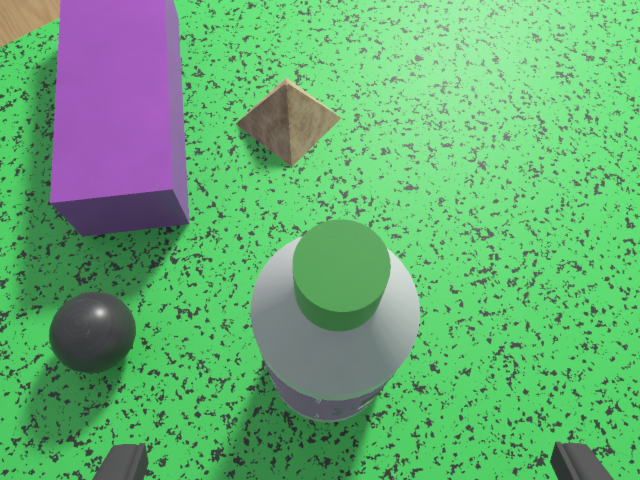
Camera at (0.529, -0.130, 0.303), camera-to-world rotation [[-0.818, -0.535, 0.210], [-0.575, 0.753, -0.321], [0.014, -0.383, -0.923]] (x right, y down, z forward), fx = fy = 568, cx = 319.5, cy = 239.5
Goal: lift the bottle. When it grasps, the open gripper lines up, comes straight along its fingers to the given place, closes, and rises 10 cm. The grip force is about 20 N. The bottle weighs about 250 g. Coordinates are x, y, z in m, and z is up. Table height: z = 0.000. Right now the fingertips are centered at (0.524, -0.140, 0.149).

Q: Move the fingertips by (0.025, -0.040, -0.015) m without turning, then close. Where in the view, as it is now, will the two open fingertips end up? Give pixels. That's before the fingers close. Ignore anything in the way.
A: (185, 290) and (516, 290)

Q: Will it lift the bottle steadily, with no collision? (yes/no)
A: yes

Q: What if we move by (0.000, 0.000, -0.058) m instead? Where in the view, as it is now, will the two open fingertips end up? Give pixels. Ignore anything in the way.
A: (191, 458) and (487, 457)

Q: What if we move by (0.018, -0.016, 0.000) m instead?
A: (137, 358) and (518, 358)

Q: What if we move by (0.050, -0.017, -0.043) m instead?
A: (106, 328) and (398, 328)

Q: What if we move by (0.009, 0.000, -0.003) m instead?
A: (124, 431) and (516, 430)

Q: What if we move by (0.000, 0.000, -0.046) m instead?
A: (184, 457) and (497, 456)
